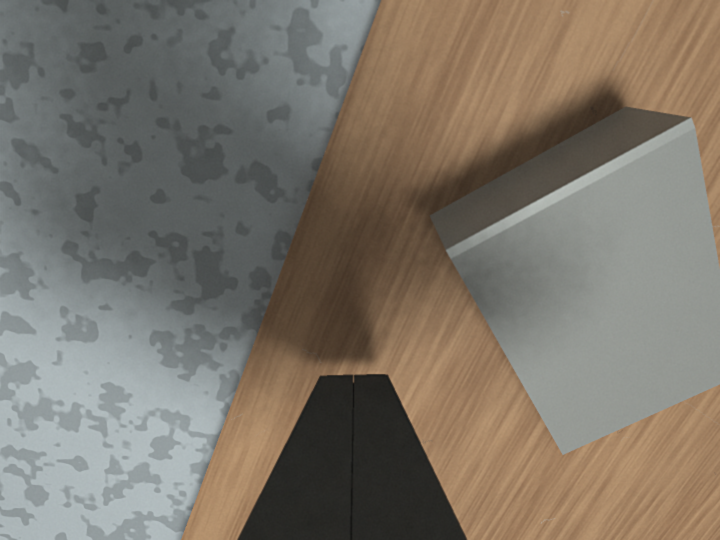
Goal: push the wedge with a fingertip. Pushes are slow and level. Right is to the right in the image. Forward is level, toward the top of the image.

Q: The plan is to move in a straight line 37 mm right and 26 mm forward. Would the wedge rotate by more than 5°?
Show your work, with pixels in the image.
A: The push goes from (354, 385) to (524, 280).
In the image, it goes mostly right.
The center of mass is at (586, 277). Projected to the push's height, it's at (591, 281).
The push's line passes above the center of mass.
Pushing right, above the center of mass, turns it clockwise.
Answer: Yes.

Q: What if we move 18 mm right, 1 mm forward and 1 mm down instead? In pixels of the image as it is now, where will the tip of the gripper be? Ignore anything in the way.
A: (431, 378)

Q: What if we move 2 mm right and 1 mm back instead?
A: (364, 389)

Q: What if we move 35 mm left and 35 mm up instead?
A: (151, 495)
